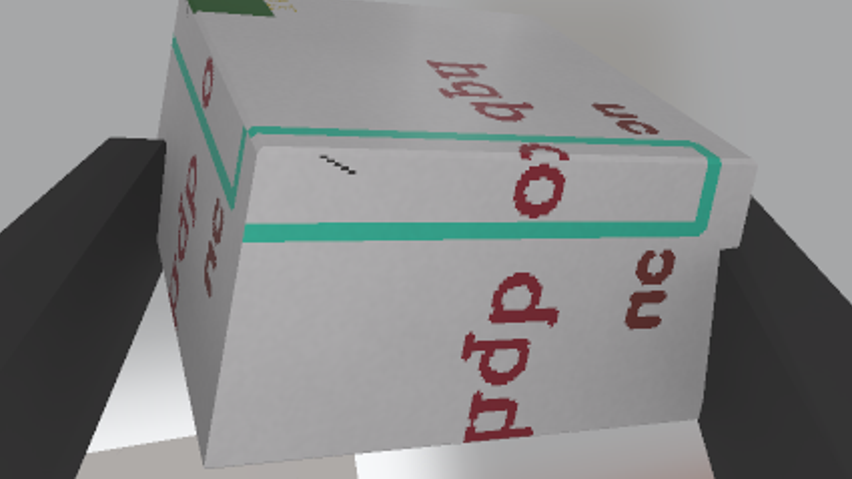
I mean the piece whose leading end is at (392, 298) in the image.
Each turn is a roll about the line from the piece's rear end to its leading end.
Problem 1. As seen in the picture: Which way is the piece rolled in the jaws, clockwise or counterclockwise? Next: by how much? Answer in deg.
21 deg counterclockwise
